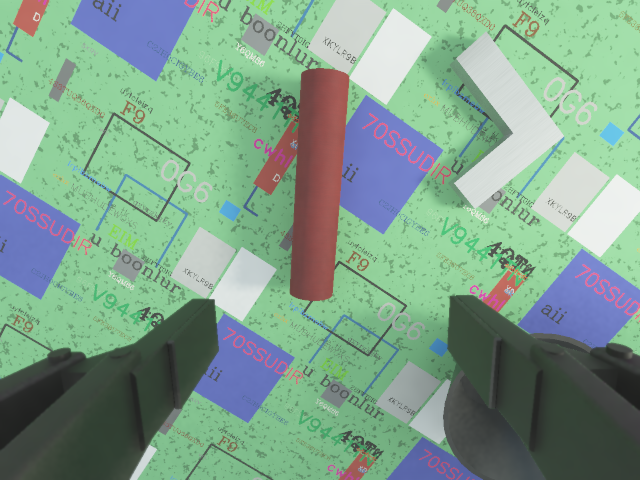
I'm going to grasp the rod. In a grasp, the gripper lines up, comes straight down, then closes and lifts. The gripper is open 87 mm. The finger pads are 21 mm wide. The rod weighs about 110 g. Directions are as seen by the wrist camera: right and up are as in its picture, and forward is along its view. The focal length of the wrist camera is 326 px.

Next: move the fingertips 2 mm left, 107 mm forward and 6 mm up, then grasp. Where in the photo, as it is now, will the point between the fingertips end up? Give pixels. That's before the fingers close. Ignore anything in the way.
(323, 276)

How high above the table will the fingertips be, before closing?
27 mm

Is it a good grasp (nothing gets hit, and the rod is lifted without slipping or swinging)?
No
